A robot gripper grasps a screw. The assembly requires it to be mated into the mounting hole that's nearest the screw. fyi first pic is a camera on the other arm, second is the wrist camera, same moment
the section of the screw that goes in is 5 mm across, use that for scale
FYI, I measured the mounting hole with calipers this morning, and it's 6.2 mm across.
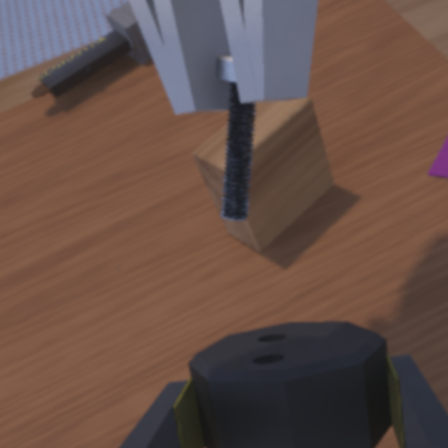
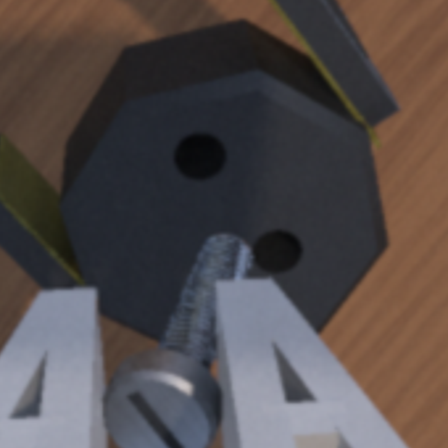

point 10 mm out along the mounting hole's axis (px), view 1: [261, 308]
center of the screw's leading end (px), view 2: [227, 255]
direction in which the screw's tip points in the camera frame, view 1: [-0.12, 0.89, 0.45]
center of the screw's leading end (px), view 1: [234, 217]
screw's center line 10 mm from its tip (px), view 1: [238, 160]
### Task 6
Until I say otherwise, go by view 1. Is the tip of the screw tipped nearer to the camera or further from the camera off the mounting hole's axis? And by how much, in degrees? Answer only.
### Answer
11° further
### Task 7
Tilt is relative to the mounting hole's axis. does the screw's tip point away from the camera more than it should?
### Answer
yes
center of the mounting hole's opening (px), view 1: [268, 359]
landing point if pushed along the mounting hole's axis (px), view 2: [209, 136]
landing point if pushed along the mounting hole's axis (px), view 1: [255, 362]
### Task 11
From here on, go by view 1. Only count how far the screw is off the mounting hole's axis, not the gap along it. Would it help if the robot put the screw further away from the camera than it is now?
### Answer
Yes
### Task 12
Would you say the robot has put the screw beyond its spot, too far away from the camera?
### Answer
No
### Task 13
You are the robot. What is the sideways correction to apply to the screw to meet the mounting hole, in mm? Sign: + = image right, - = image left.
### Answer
+2.4 mm
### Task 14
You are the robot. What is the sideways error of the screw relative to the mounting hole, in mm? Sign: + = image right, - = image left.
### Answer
-2.4 mm
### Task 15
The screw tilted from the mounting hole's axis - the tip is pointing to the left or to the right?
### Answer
left
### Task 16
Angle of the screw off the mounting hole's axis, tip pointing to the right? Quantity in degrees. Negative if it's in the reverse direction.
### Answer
-12
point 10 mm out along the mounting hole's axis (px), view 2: [205, 196]
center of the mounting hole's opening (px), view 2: [200, 156]
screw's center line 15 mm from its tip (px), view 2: [190, 341]
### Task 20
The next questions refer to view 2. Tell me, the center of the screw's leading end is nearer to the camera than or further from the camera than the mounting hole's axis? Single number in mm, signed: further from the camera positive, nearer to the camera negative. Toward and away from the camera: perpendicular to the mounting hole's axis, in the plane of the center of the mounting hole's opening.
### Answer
-2.4
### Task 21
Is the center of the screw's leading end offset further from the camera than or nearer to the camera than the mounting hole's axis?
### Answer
nearer
